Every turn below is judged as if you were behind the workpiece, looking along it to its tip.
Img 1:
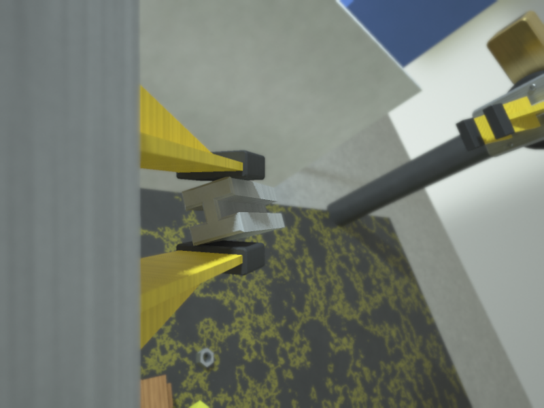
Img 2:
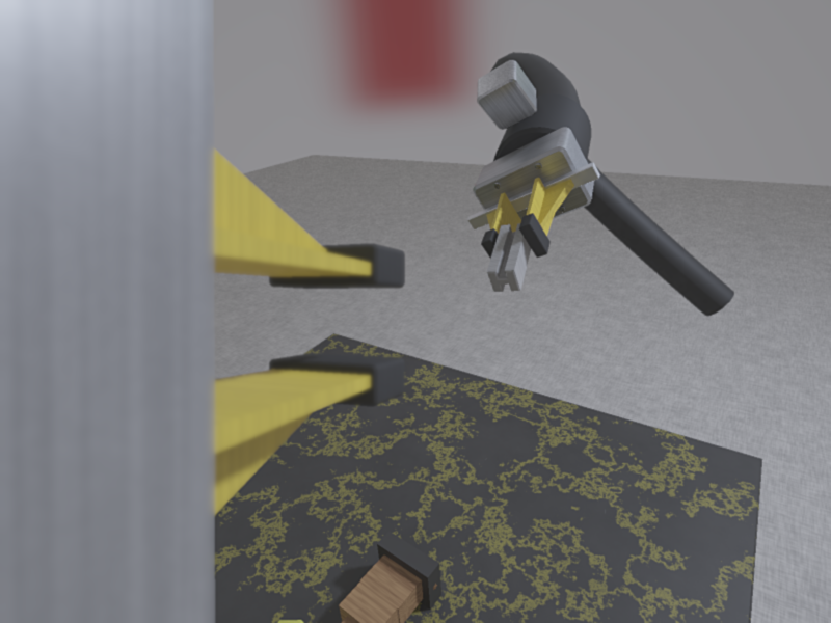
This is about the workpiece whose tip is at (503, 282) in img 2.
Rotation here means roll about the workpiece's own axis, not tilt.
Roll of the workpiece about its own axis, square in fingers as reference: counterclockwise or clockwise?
Counterclockwise
